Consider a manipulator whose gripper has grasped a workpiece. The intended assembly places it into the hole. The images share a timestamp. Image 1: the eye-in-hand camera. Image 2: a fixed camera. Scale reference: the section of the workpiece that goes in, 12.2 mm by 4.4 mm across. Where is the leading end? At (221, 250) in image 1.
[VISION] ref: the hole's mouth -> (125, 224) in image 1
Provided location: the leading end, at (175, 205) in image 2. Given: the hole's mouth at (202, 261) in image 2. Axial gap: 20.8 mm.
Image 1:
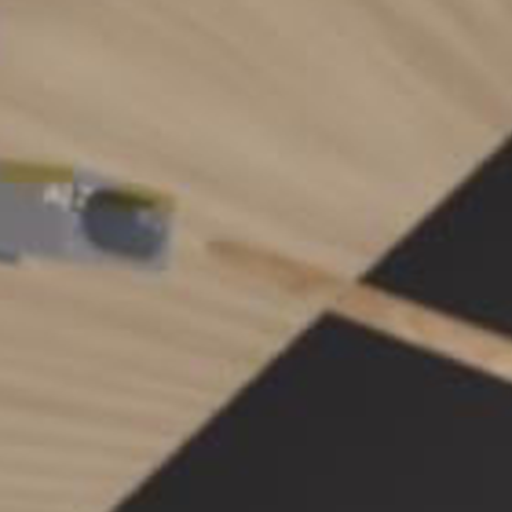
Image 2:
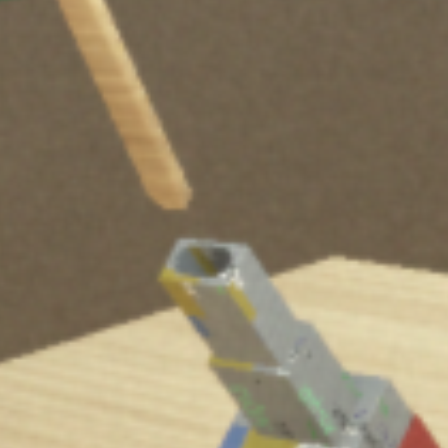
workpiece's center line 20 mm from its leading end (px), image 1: (323, 288)
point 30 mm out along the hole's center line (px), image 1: (277, 243)
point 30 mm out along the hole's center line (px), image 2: (151, 189)
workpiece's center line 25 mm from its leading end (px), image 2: (139, 129)
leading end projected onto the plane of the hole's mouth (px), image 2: (209, 255)
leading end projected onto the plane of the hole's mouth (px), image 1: (117, 236)
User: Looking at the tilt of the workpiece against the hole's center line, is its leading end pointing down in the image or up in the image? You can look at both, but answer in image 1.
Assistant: up
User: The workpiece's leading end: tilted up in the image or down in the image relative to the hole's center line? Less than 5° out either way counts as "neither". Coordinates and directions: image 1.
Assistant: up
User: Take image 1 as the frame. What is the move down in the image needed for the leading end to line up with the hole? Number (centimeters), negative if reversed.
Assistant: -0.21
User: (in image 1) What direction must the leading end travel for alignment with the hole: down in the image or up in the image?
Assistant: up
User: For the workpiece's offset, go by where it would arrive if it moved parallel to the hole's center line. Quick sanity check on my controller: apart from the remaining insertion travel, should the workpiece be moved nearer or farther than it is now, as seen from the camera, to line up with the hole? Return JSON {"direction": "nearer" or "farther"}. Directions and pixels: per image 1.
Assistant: {"direction": "farther"}
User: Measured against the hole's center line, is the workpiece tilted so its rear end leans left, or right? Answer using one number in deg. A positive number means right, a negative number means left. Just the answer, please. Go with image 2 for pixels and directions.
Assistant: 8
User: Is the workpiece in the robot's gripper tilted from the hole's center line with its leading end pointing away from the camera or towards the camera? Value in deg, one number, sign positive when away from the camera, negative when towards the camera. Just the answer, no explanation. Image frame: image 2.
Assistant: -7
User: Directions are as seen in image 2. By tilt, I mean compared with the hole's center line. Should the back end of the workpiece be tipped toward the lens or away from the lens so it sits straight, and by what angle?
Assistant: Toward the lens, 7°
